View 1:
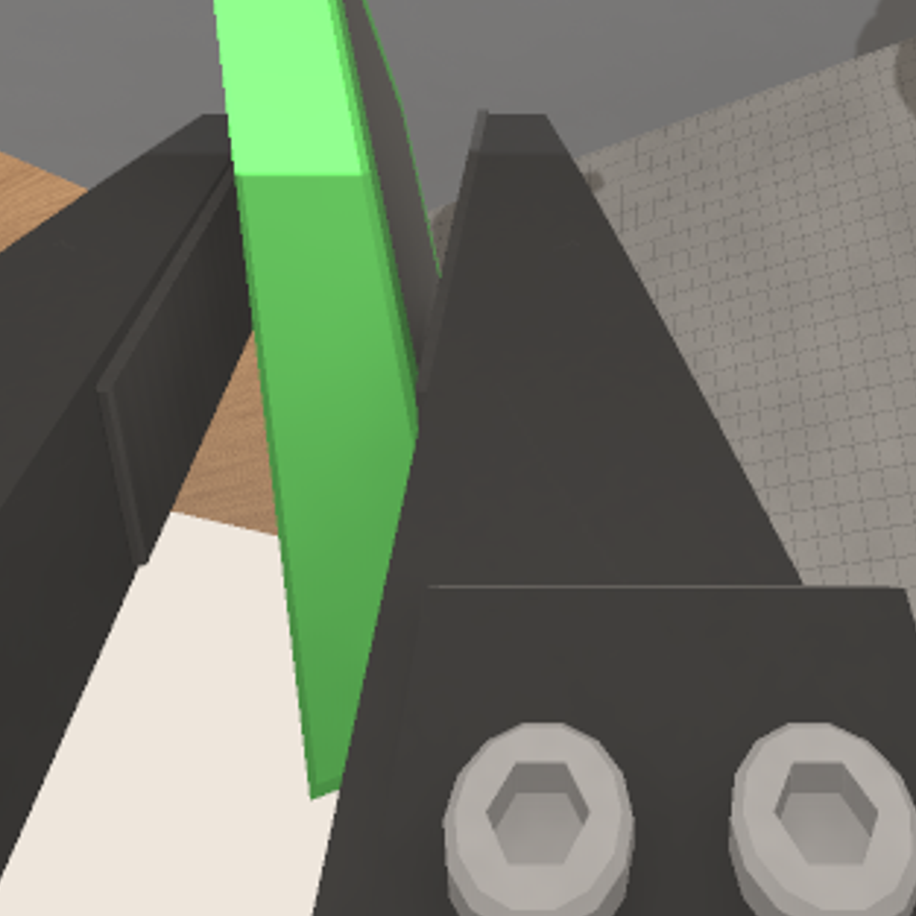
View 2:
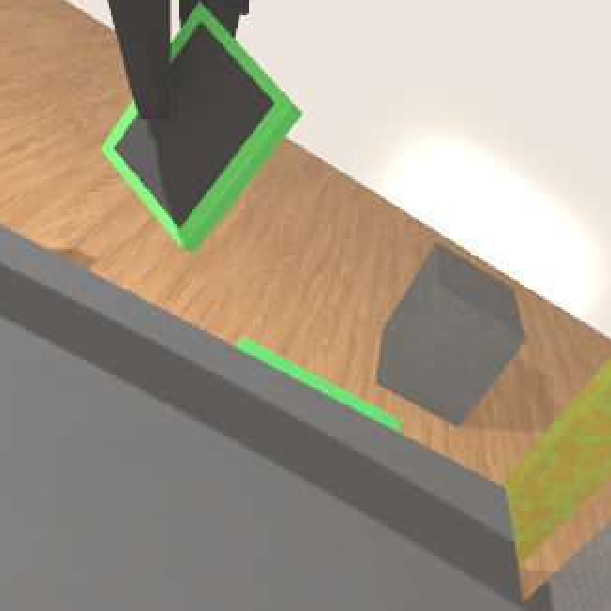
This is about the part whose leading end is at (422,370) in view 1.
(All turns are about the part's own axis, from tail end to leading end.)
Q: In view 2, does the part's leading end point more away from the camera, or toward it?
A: Toward
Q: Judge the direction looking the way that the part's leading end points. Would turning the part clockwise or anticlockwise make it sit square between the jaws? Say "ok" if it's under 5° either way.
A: Clockwise
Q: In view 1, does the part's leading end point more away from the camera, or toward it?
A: Away
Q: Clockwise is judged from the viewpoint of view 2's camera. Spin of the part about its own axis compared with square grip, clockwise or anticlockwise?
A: Clockwise
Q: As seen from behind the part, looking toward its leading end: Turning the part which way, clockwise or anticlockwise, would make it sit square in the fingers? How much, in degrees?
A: Clockwise, 17°
